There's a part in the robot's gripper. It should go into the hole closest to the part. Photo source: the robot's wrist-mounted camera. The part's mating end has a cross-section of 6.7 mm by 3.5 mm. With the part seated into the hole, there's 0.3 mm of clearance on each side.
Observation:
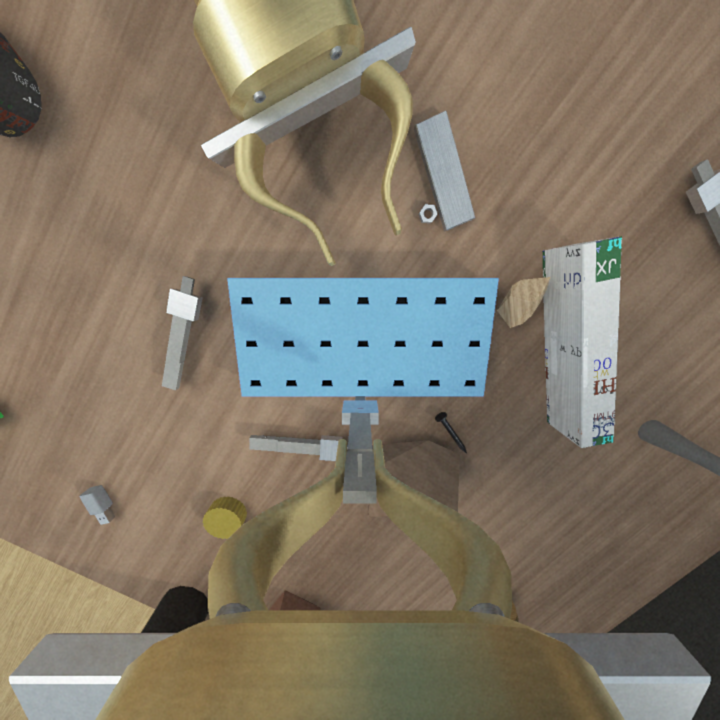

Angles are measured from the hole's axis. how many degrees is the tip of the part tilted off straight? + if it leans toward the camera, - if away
-2°

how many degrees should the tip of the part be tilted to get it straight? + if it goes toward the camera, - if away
+2°

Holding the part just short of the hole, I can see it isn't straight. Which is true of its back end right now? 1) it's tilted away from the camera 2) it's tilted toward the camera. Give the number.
2

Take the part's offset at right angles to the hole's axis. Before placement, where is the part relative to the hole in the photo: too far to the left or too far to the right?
It's too far to the left.
